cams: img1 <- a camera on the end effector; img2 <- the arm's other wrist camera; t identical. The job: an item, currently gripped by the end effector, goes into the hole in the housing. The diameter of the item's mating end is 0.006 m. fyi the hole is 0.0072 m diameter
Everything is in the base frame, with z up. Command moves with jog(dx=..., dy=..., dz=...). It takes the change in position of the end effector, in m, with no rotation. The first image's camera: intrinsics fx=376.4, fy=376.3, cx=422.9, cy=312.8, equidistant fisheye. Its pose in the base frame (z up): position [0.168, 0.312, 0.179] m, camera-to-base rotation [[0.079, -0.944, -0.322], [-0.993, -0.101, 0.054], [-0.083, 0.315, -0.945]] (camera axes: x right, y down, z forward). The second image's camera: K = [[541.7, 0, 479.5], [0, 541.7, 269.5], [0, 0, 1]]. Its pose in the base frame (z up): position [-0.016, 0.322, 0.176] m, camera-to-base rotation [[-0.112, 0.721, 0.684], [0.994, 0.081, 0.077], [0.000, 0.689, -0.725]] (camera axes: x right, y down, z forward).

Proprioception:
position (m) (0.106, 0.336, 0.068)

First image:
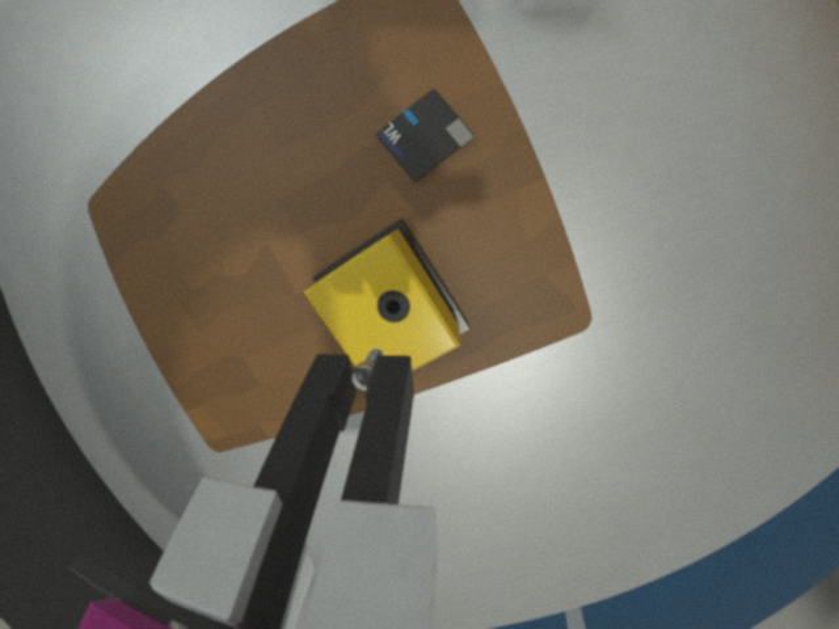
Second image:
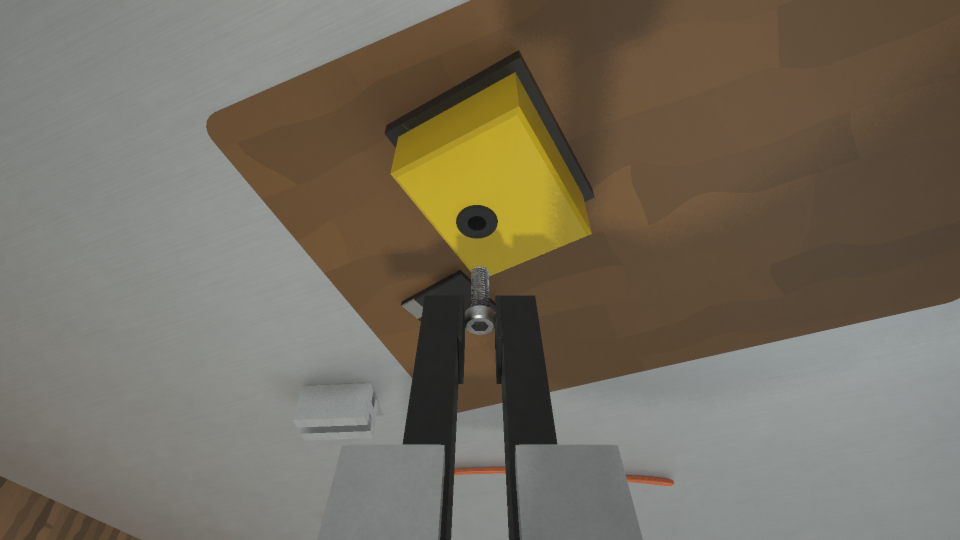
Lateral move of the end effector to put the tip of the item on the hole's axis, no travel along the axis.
jog(dx=0.008, dy=0.000, dz=0.000)
